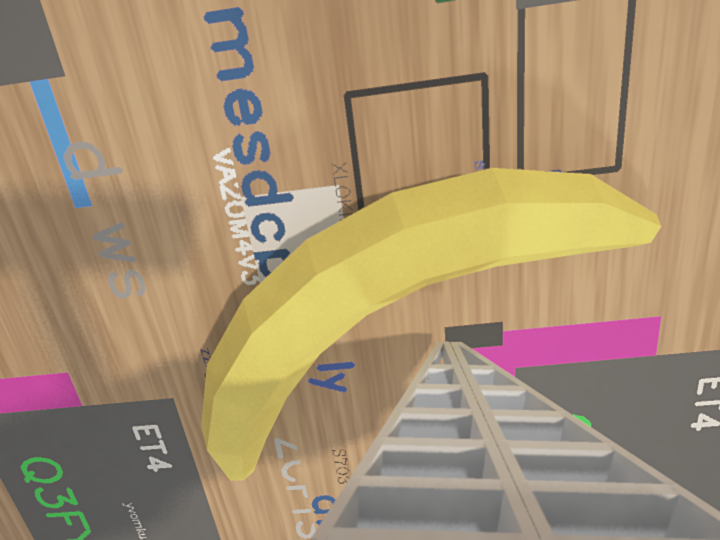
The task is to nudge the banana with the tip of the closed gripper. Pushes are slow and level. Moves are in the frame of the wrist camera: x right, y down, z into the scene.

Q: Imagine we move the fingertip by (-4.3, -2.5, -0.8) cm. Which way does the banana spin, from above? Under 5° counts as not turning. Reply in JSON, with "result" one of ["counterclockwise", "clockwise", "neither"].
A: {"result": "counterclockwise"}
